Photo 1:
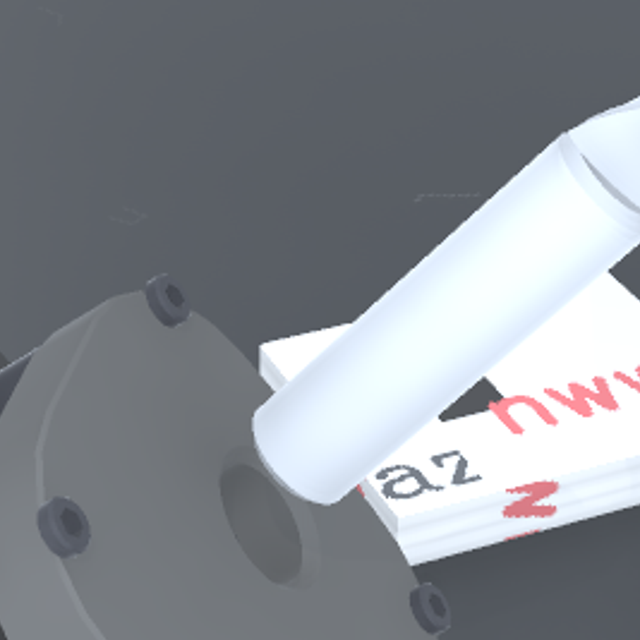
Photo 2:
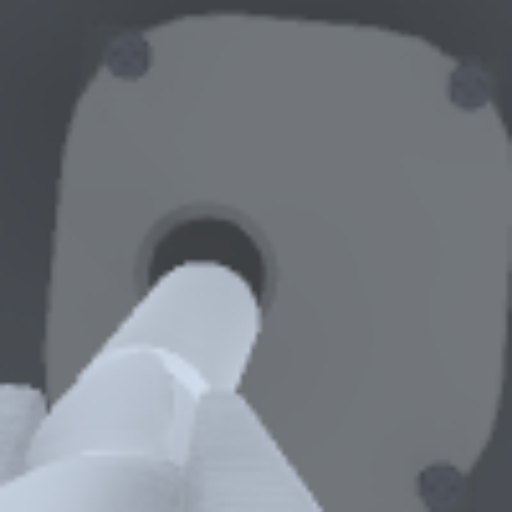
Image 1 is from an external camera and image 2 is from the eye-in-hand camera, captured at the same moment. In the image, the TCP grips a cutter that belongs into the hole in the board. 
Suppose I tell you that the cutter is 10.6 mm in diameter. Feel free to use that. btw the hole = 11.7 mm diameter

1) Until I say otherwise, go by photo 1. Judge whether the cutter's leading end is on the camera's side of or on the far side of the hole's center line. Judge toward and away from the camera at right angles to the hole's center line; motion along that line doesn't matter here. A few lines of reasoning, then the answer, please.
Leading end at (290, 461), hole at (271, 517)
Gap along the axis ≈ 5.6 mm
Pushed straight in, it lands at (242, 486)
Its miss has a component of 11.0 px towards the camera
Scale that way ≈ 5.65 px/mm
Offset = 11.0 / 5.65 = 1.9 mm
Final answer: camera's side
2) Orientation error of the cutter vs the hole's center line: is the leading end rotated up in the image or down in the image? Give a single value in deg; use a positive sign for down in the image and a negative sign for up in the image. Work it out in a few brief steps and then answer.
Leading end at (290, 461)
30 mm back along its center line: (532, 248)
If it were straight, that would be at (576, 308)
The difference has a component of 73.7 px up in the image
At about 12.36 px/mm, that's 73.7 / 12.36 = 6.0 mm
Its rear end leans asin(6.0 / 30) = 12° that way, so its leading end points down in the image
Final answer: +12
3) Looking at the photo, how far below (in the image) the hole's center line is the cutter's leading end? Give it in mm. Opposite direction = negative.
-3.6
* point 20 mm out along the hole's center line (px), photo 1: (451, 423)
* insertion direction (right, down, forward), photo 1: [-0.74, 0.46, 0.49]
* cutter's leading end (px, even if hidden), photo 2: (203, 316)
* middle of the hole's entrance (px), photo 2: (205, 273)
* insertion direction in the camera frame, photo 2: [-0.09, 0.21, 0.97]
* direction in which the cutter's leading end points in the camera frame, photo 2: [0.00, 0.03, 1.00]
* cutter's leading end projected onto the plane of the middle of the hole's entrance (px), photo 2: (204, 315)
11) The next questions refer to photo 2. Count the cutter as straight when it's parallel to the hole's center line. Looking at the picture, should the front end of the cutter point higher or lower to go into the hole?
lower
